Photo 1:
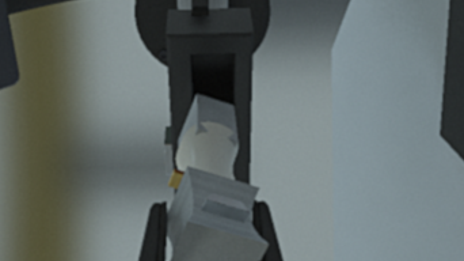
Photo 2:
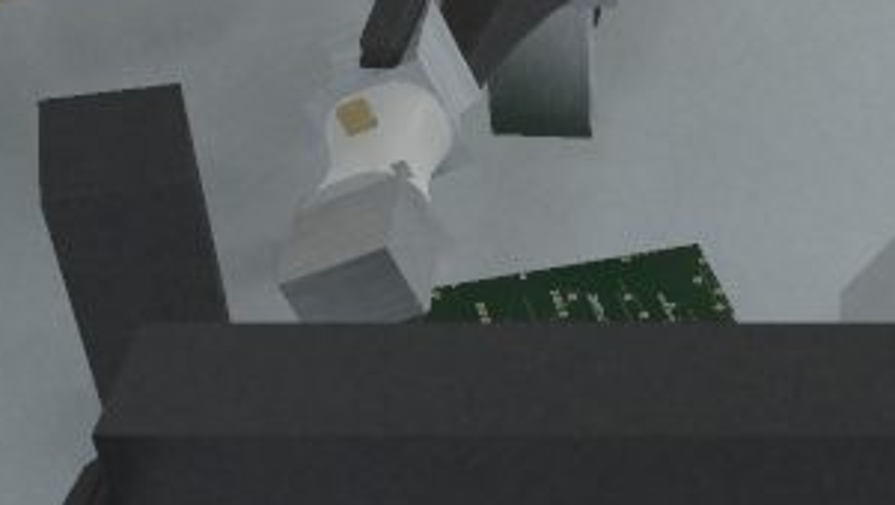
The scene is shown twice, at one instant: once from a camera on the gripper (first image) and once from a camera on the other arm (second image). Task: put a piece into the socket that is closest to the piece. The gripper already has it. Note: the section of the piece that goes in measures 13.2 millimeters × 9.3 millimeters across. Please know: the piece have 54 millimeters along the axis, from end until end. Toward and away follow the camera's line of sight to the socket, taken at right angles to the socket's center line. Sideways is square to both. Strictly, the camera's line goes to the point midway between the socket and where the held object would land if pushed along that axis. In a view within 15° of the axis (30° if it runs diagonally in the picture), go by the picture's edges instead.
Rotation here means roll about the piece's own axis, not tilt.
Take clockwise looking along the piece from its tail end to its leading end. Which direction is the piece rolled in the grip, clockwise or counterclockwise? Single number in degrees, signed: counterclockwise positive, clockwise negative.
-21
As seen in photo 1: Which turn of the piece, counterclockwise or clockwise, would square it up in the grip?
Counterclockwise
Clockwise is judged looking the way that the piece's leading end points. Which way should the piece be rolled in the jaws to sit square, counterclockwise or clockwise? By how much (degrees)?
Counterclockwise, 21 deg
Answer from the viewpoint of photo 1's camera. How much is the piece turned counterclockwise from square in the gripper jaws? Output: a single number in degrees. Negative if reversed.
-21
